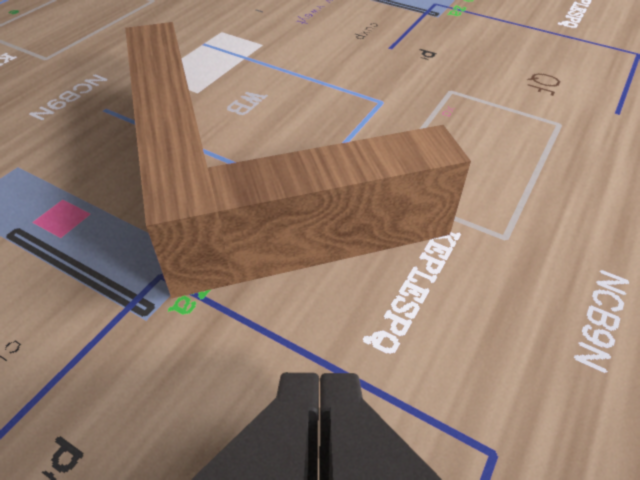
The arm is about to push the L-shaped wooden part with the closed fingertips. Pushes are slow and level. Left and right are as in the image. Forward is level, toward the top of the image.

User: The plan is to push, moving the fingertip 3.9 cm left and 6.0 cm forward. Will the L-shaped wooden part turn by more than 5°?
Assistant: Yes

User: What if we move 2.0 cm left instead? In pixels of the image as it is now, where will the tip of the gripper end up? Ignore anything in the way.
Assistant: (235, 411)
